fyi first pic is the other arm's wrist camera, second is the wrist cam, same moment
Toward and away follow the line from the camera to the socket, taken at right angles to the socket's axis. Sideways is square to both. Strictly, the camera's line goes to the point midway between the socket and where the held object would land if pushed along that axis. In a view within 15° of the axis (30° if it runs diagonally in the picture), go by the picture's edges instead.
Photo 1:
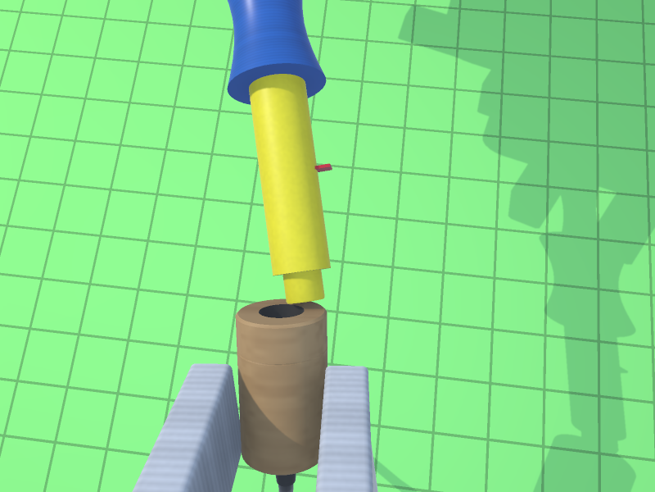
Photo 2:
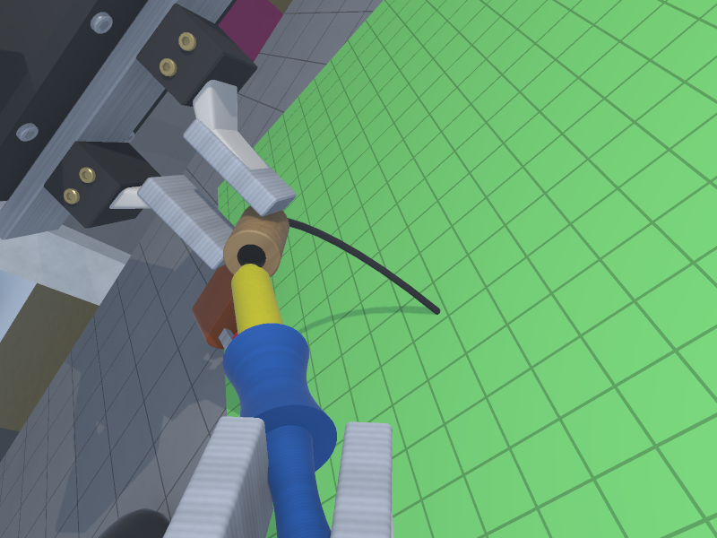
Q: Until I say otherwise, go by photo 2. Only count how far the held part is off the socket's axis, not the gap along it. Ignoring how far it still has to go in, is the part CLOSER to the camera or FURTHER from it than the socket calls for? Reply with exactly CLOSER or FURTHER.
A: FURTHER
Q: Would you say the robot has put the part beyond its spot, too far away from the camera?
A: Yes
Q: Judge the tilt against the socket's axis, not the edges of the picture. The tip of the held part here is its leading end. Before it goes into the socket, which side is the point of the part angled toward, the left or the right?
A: It's angled toward the left.
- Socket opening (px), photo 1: (281, 310)
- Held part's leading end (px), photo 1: (305, 301)
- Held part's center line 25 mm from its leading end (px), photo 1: (286, 152)
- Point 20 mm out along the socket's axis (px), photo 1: (278, 184)
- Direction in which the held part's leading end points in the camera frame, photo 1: [0.14, 0.99, -0.06]
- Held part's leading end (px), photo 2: (249, 274)
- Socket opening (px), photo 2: (251, 257)
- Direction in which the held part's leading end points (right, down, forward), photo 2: [-0.28, -0.45, 0.85]
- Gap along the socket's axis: 1 mm
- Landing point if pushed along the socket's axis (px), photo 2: (250, 272)
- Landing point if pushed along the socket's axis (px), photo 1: (305, 306)
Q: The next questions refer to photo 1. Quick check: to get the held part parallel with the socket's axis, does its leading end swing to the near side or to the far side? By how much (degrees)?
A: Far side, 14 deg
